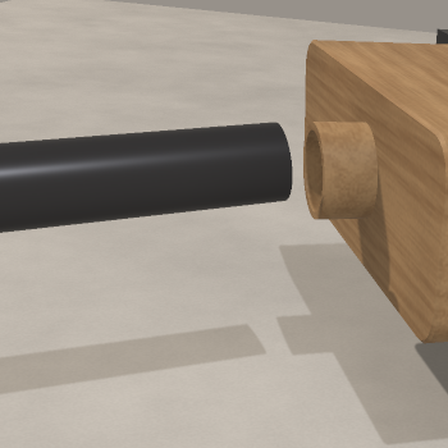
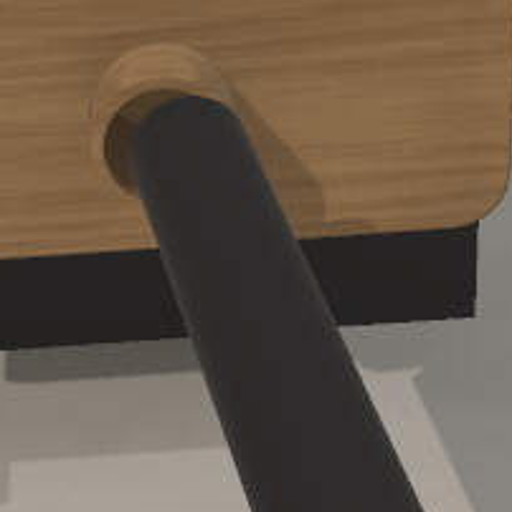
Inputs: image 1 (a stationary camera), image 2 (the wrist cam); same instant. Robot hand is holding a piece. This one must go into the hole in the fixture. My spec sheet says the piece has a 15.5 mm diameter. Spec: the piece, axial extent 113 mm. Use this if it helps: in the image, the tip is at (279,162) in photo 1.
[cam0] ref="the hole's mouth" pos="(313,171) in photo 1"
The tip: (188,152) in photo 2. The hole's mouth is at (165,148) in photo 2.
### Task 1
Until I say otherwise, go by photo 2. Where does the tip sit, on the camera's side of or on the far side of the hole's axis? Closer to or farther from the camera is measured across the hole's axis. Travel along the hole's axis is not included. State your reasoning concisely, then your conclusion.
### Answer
Photo 2: tip at (188,152), hole at (165,148)
Photo 1: tip at (279,162), hole at (313,171)
Let g be the gap along the axis, d the offset away from photo 2's camera, and s the offset to the right in photo 2
s ≈ 2.9 mm
In photo 2 it looks 0.7 mm out along the axis: 0.41 g + 0.91 d - 0.01 s = 0.7
In photo 1 it looks 6.8 mm out along the axis: 0.97 g + 0.06 d - 0.22 s = 6.8
Solving: g = 7.8 mm, d = -2.7 mm
Answer: Camera's side
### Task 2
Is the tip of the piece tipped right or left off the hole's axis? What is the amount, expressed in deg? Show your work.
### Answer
Tip at (188,152)
50 mm back along its center line: (273,359)
If it were straight, that would be at (208,349)
The difference has a component of 63.9 px right
At about 9.29 px/mm, that's 63.9 / 9.29 = 6.9 mm
Its tail end leans asin(6.9 / 50) = 8° that way, so its tip points left
Answer: Left, 8°
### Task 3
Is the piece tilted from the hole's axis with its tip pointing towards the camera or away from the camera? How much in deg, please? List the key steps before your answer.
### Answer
Tip at (188,152)
50 mm back along its center line: (273,359)
If it were straight, that would be at (208,349)
The difference has a component of 18.7 px away from the camera
At about 7.99 px/mm, that's 18.7 / 7.99 = 2.3 mm
Its tail end leans asin(2.3 / 50) = 3° that way, so its tip points towards the camera
Answer: Towards, 3°
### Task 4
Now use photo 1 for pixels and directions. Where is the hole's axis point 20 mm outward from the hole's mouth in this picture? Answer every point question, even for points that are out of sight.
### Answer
(218,172)
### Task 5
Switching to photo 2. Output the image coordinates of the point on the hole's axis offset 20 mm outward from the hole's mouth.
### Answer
(171,215)
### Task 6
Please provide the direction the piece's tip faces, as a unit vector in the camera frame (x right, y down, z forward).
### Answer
[-0.20, -0.61, 0.76]
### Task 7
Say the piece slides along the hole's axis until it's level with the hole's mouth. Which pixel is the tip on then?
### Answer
(185,126)
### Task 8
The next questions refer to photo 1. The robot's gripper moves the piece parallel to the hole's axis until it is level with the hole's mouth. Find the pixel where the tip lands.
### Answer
(316,161)
